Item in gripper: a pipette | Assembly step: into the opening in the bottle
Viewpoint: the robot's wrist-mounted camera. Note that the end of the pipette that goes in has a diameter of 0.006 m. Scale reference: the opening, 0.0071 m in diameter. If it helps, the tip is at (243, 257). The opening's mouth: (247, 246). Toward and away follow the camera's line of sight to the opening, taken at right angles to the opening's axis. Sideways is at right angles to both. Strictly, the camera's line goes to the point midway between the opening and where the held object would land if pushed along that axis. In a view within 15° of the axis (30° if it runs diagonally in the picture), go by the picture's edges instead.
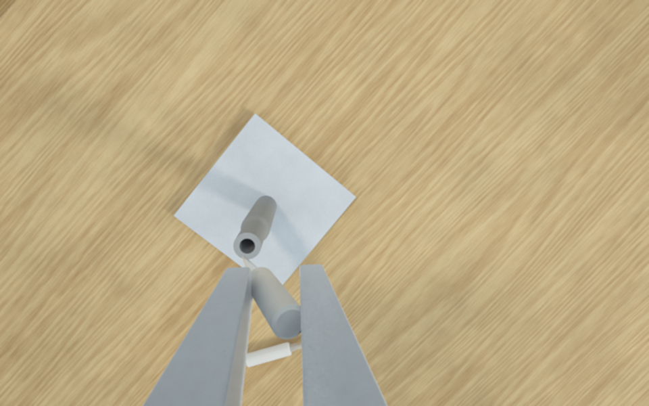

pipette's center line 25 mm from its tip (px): (257, 276)
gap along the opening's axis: 13.6 mm
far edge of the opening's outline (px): (244, 253)
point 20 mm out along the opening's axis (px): (241, 258)
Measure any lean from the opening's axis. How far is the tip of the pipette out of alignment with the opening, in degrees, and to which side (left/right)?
17 degrees, left
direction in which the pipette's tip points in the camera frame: [-0.39, -0.16, 0.91]
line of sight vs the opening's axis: 16°
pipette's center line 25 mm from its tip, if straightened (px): (234, 276)
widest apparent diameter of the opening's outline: 16 px
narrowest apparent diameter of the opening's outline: 15 px
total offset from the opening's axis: 1.2 mm
